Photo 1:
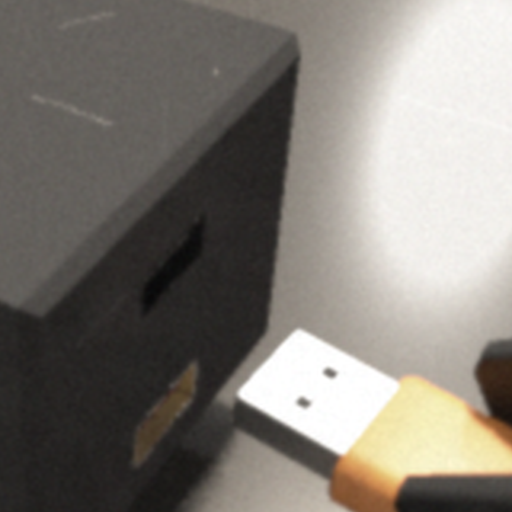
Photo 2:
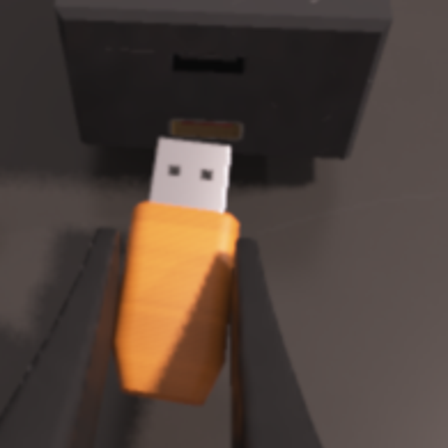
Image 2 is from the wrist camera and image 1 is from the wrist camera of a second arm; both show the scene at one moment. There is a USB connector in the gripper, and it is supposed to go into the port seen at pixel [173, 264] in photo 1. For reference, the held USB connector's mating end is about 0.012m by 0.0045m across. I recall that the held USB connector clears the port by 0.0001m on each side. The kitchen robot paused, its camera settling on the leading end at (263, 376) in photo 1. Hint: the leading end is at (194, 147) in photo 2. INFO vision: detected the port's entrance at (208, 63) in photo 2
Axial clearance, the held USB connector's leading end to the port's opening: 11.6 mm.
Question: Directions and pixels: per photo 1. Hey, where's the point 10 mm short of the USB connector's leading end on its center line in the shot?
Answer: (350, 424)
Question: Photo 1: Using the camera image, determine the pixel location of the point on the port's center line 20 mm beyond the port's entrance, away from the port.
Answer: (359, 333)
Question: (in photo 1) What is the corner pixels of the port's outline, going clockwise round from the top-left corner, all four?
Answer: (204, 213), (201, 250), (142, 316), (144, 278)
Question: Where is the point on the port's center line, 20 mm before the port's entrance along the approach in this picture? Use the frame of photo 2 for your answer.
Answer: (203, 167)
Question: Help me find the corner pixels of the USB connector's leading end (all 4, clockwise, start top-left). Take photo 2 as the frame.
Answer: (159, 136), (230, 145), (229, 157), (159, 148)
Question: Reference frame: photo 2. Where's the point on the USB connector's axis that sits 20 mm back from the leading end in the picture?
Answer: (179, 263)
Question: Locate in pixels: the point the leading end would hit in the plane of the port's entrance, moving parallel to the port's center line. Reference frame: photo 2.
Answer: (197, 91)
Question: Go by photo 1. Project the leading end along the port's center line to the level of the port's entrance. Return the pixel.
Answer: (162, 335)
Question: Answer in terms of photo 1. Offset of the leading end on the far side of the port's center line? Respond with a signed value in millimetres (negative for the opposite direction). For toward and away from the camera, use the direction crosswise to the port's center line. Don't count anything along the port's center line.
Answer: 4.4
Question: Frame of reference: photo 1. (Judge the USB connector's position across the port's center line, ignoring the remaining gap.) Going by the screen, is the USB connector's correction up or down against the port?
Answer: The correction is up on the screen.
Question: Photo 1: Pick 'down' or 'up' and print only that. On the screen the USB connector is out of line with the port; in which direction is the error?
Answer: down
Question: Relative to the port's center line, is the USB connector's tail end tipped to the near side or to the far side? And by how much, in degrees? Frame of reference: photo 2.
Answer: 5.9° to the far side
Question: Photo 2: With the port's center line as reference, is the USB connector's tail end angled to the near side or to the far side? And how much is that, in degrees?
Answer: 5.9° to the far side
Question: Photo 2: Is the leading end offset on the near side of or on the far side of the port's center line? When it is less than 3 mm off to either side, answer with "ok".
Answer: Far side
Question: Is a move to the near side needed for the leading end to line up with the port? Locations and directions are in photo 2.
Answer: Yes
